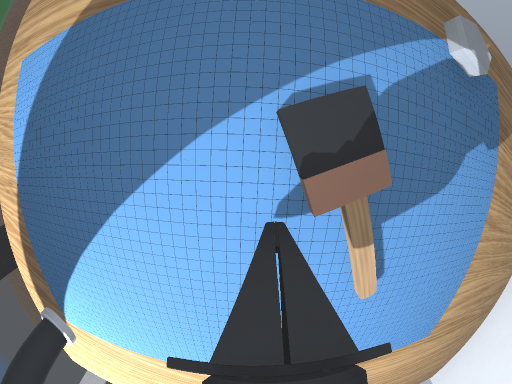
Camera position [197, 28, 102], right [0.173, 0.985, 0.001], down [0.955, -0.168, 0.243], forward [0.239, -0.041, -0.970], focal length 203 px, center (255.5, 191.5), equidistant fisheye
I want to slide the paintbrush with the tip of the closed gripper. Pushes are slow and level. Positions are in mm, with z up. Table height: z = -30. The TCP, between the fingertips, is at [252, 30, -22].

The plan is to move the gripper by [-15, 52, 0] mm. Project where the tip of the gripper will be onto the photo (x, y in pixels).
[345, 189]

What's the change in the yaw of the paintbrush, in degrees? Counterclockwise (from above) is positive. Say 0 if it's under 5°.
0

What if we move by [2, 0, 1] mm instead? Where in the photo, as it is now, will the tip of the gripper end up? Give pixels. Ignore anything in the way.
[274, 227]

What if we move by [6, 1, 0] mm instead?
[276, 232]

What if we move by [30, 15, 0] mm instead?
[299, 258]

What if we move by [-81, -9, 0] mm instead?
[238, 103]

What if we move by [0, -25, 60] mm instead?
[225, 290]

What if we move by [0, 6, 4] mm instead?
[284, 226]
